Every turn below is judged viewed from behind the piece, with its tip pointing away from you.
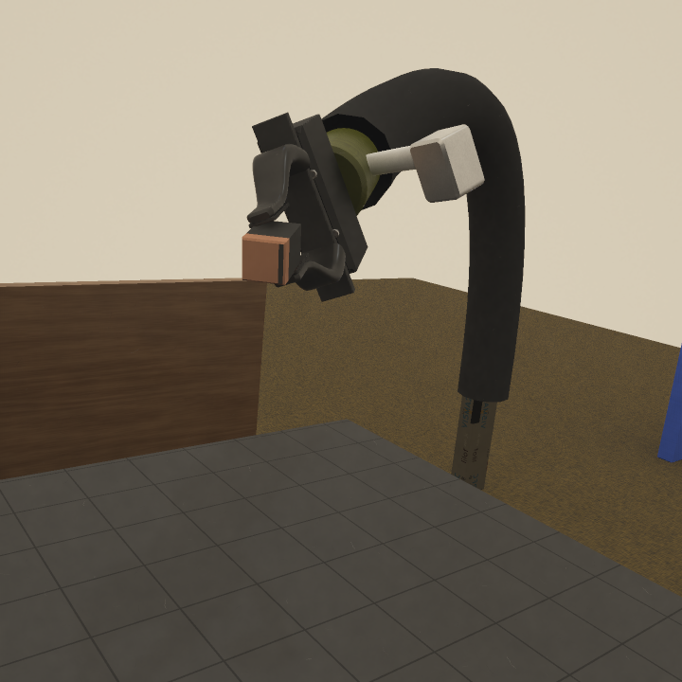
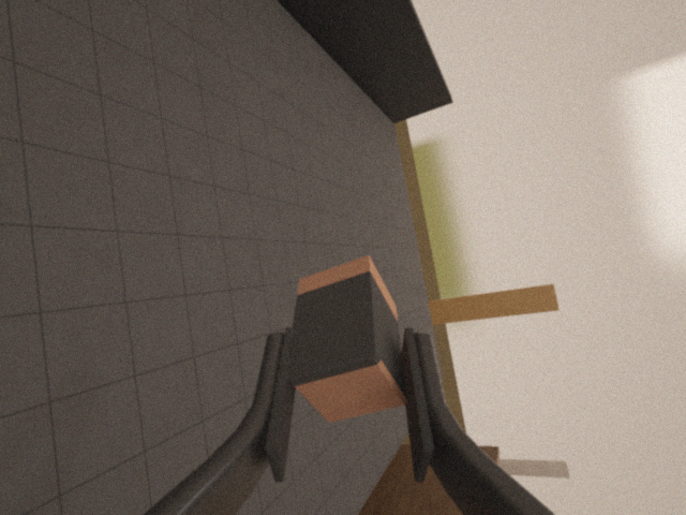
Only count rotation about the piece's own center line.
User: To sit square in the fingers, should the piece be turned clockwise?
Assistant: Yes
